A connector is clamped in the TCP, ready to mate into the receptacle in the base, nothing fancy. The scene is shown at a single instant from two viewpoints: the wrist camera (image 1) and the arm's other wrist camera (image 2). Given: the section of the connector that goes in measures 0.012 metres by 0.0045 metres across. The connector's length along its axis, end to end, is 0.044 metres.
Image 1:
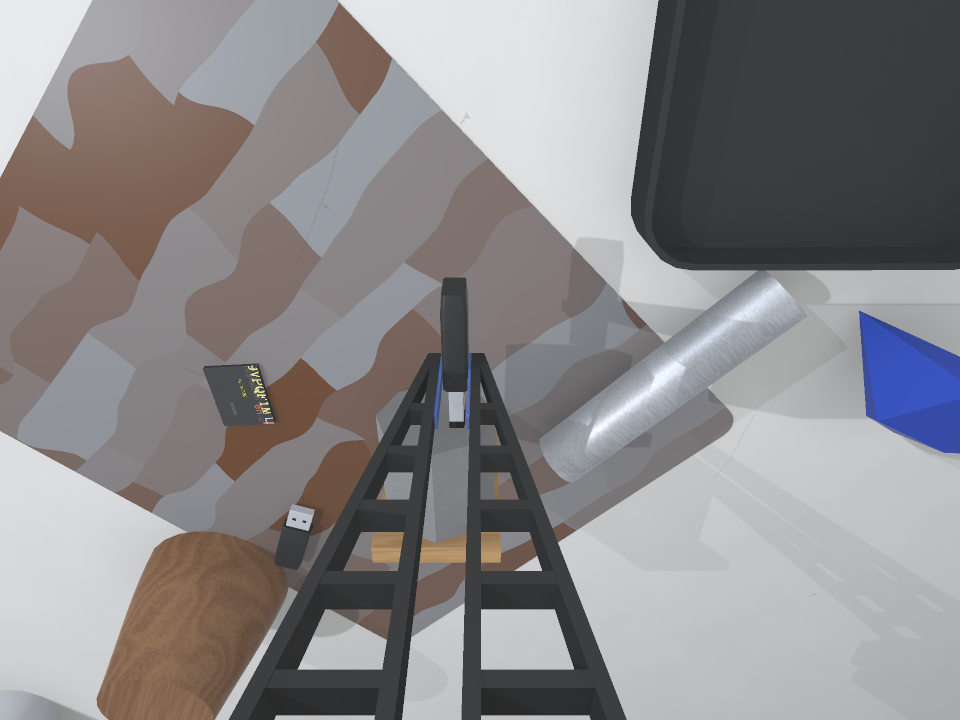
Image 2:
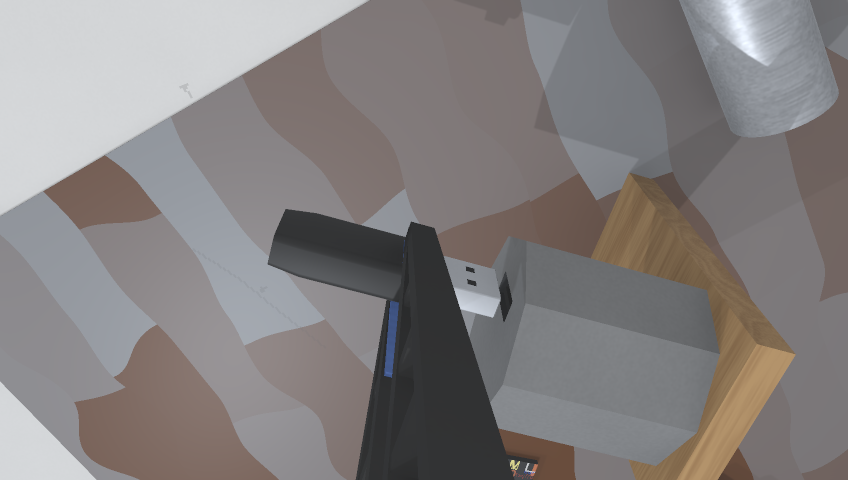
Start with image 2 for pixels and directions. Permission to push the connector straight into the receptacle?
Yes. It's lined up and straight, so push it straight in.
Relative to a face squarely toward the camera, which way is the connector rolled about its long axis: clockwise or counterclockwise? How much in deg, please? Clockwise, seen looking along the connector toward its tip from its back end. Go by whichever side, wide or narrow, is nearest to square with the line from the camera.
27 degrees clockwise
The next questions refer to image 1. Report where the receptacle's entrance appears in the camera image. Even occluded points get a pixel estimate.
(457, 416)
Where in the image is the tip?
(457, 410)
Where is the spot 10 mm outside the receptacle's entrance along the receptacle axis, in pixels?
(456, 390)
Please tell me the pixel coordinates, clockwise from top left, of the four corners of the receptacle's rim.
(450, 404), (465, 404), (464, 428), (448, 428)
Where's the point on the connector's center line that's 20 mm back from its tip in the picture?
(455, 357)
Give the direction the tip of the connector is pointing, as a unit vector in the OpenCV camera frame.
[0.00, 0.86, 0.51]
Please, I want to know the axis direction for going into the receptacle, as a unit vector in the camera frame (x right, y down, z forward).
[0.00, 0.86, 0.51]
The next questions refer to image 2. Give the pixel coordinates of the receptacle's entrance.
(504, 296)
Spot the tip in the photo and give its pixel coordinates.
(495, 293)
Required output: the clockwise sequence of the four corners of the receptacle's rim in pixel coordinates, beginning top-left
(505, 270), (512, 301), (503, 323), (497, 291)
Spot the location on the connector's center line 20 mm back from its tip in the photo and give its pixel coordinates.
(396, 267)
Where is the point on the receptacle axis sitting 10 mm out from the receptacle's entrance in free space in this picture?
(456, 283)
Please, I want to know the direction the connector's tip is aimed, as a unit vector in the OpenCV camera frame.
[0.96, 0.26, 0.12]
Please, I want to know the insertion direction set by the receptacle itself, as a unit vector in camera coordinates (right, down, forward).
[0.96, 0.26, 0.12]
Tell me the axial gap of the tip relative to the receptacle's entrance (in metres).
0.002
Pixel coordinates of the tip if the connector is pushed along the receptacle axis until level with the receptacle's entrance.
(504, 295)
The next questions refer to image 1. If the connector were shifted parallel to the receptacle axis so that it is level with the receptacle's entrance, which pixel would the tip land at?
(457, 415)
